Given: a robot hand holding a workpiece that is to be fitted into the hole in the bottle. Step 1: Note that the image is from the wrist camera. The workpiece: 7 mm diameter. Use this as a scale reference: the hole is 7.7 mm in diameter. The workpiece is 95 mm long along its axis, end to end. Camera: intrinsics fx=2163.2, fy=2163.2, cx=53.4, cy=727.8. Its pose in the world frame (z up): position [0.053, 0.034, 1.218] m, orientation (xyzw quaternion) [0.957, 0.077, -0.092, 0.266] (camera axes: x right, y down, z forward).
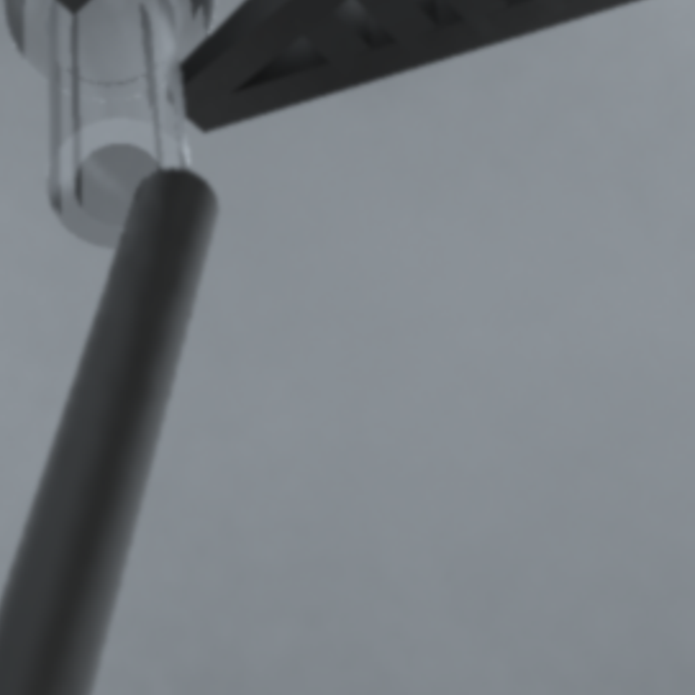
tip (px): [175, 207]
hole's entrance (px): [119, 184]
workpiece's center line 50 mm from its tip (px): [69, 566]
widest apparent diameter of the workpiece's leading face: 87 px
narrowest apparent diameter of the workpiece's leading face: 79 px
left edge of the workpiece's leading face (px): [132, 208]
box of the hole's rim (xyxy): [74, 143, 164, 225]
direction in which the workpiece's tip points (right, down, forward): [0.18, -0.64, 0.75]
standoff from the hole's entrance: 7.9 mm
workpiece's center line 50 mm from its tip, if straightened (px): [210, 596]
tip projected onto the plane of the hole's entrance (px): [171, 161]

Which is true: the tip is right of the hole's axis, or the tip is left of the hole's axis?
right

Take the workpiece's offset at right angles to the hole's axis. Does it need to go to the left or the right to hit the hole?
left

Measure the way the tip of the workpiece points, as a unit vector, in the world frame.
[-0.05, 0.16, -0.98]

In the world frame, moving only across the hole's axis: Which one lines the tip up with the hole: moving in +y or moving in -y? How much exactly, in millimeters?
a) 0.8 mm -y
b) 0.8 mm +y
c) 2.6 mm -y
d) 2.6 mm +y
c

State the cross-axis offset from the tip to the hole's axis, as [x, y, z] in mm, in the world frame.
[-4.1, -2.6, 0.5]

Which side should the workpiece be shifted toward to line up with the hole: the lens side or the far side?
the far side

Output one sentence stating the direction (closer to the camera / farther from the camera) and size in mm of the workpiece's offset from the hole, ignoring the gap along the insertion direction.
The workpiece is 1.8 mm closer to the camera.

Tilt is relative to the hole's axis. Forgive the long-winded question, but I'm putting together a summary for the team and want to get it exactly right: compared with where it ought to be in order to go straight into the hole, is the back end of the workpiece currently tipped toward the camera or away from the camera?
Toward

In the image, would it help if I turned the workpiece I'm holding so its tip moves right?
No

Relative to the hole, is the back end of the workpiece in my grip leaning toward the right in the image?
No
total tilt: 11°
